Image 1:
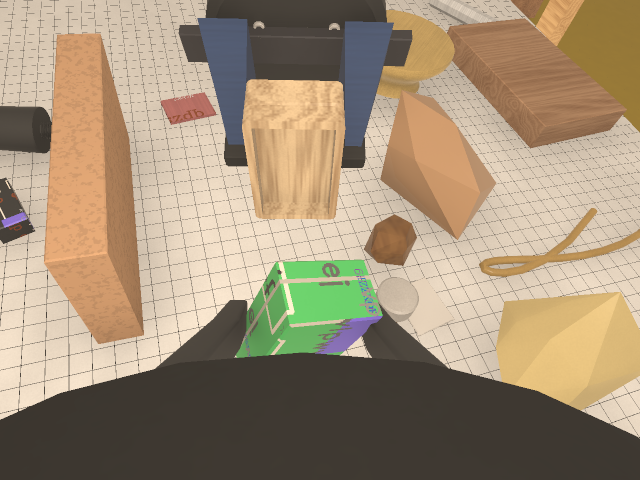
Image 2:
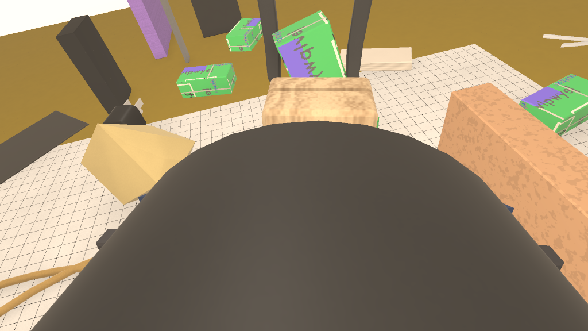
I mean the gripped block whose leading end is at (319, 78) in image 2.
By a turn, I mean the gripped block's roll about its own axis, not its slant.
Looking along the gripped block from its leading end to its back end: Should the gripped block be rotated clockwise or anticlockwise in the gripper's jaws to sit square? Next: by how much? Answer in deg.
Clockwise, 20°
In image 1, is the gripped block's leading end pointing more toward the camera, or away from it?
Away
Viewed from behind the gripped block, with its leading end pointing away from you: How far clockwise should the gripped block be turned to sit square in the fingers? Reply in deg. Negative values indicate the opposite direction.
-20
